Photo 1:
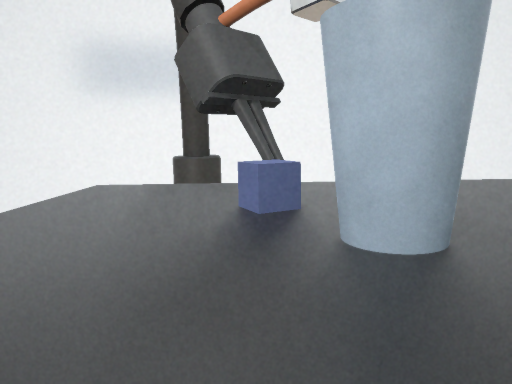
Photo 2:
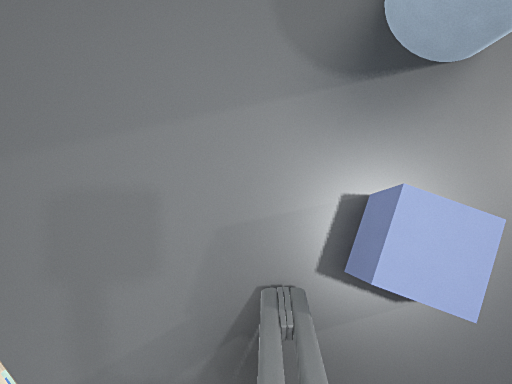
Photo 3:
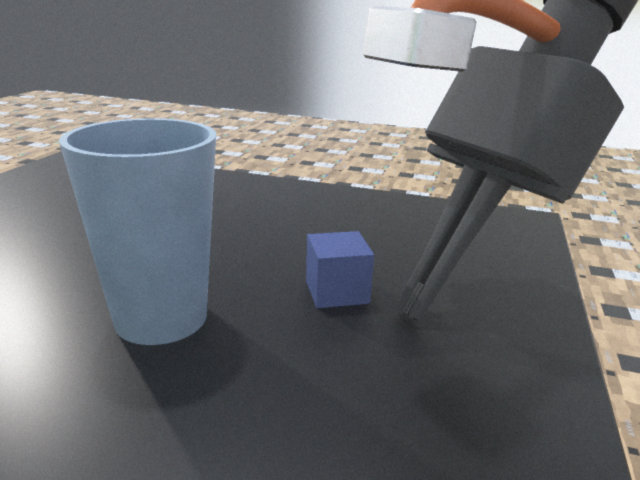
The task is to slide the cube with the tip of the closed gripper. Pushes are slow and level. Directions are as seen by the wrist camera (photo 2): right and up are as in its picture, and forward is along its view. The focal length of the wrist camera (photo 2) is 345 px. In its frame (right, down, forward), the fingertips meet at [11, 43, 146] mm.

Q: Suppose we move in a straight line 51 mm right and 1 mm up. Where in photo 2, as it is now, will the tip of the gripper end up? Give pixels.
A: [404, 291]

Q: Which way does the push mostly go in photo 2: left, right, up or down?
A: right

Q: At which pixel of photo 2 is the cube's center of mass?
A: [415, 248]

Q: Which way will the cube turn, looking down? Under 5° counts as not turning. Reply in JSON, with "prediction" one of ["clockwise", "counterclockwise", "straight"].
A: {"prediction": "counterclockwise"}
